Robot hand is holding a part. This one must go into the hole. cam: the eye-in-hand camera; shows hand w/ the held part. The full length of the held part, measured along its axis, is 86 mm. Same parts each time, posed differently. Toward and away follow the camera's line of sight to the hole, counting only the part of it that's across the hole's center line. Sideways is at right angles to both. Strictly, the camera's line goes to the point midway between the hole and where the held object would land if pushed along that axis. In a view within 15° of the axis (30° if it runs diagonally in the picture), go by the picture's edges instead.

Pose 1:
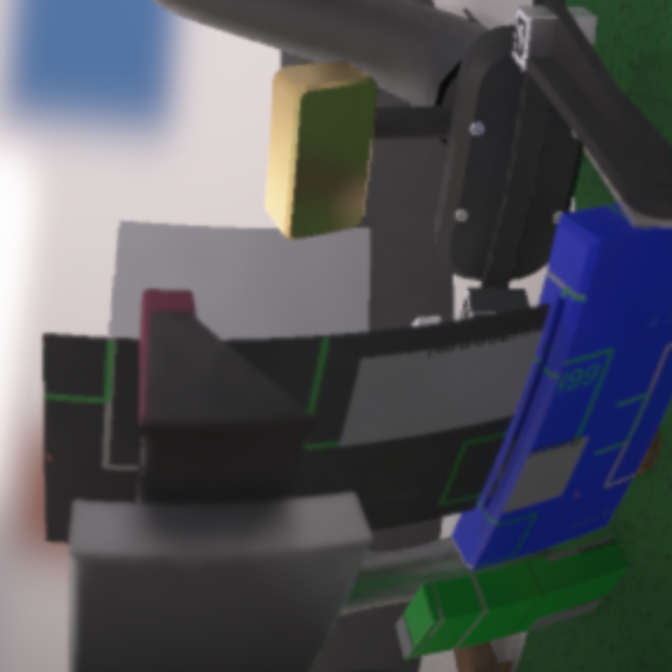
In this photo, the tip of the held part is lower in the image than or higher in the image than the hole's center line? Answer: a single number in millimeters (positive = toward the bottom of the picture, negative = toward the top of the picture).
0.0

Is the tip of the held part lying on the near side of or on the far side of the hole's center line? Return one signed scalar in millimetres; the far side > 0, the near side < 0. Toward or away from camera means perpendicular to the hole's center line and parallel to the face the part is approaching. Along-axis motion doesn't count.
0.0
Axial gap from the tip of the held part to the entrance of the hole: 2.3 mm

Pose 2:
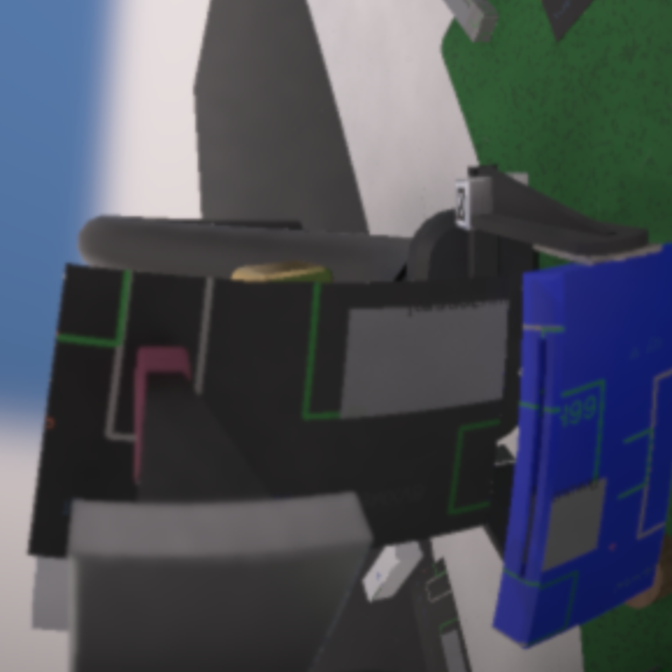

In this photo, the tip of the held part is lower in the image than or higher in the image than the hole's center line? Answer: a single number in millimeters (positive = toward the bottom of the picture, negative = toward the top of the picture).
-15.2
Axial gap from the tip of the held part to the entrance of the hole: 7.4 mm

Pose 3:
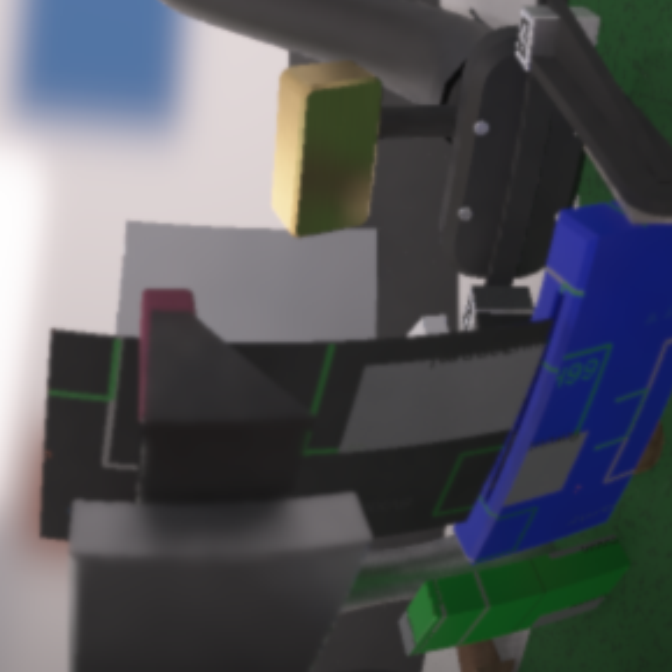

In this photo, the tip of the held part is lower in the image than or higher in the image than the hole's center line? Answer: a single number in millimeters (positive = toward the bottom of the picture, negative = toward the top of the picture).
3.9

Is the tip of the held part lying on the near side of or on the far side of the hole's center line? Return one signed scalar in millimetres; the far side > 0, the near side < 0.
-0.1
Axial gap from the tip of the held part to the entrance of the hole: 3.5 mm

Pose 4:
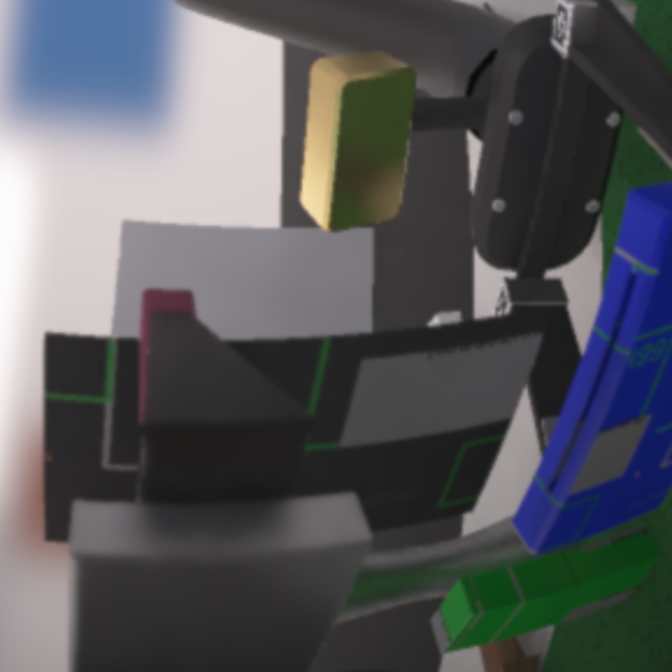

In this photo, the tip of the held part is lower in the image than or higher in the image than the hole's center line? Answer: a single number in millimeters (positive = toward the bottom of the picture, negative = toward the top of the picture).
0.7

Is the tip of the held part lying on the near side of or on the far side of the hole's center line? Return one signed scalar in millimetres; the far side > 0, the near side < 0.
6.1
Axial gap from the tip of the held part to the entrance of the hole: 15.2 mm
